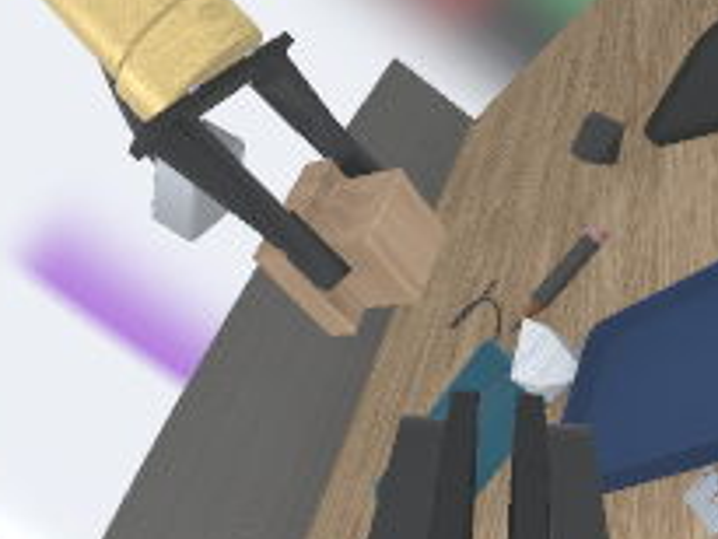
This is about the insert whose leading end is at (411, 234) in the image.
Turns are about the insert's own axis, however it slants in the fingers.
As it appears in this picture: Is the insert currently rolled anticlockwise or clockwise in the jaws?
Anticlockwise
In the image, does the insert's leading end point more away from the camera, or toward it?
Toward
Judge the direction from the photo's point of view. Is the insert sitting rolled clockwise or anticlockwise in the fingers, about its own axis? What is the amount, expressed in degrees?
Anticlockwise, 16 degrees
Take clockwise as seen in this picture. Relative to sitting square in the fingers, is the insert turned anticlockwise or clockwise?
Anticlockwise
